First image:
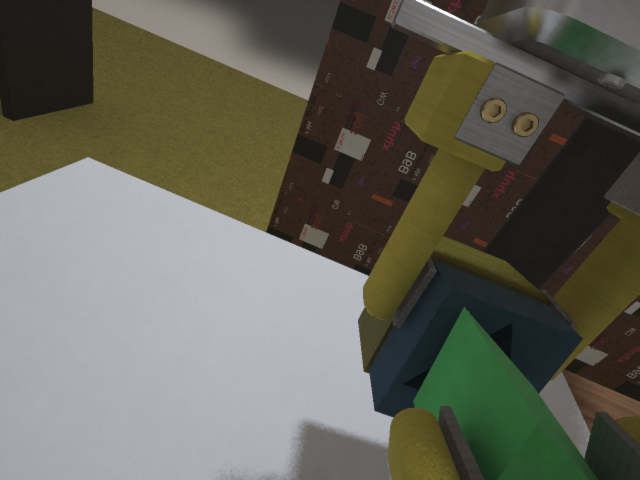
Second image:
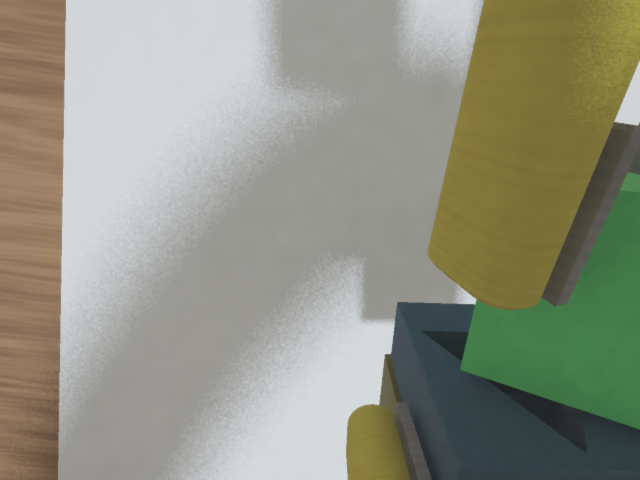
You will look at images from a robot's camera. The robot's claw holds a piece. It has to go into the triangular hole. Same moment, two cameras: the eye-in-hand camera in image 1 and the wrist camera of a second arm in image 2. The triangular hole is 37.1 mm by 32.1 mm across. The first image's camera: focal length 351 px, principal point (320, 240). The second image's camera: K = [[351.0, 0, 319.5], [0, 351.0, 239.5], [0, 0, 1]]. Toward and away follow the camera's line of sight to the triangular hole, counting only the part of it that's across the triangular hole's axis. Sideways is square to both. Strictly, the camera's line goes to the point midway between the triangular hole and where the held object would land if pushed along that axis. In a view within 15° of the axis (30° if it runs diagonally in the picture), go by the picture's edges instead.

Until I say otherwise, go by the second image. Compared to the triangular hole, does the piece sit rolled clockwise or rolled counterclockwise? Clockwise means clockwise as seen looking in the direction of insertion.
counterclockwise
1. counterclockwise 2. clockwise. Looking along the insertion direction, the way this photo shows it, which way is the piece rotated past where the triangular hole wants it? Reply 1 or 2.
1
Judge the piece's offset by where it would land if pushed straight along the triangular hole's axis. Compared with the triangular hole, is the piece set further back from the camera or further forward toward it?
Further forward
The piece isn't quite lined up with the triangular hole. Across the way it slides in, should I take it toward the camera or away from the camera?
away
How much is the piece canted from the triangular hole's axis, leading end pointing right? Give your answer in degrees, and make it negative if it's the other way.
-1
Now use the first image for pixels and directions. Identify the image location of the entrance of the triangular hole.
(473, 377)
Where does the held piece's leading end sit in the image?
(469, 366)
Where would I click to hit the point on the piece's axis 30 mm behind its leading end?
(518, 463)
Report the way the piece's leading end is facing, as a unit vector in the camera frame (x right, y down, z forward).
[0.05, -0.34, 0.94]
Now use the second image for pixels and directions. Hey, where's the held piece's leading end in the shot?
(557, 369)
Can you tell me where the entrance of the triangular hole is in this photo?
(518, 362)
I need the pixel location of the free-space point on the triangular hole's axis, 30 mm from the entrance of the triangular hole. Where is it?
(555, 231)
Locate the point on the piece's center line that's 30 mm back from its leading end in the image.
(607, 228)
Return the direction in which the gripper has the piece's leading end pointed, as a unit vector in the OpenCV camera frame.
[-0.04, 0.93, 0.36]
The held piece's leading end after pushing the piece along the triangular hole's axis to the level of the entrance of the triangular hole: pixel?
(554, 378)
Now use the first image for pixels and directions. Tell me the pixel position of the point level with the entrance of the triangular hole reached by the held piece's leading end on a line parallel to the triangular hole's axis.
(466, 361)
